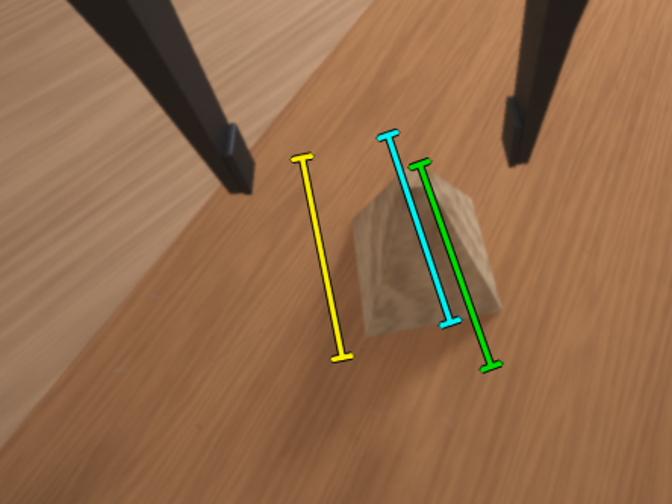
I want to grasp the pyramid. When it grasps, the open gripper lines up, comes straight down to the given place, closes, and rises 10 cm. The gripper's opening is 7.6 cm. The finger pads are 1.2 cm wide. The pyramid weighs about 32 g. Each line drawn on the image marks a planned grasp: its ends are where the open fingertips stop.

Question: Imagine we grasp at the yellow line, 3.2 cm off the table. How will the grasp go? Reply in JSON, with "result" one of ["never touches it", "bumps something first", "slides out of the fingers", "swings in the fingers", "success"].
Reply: {"result": "never touches it"}
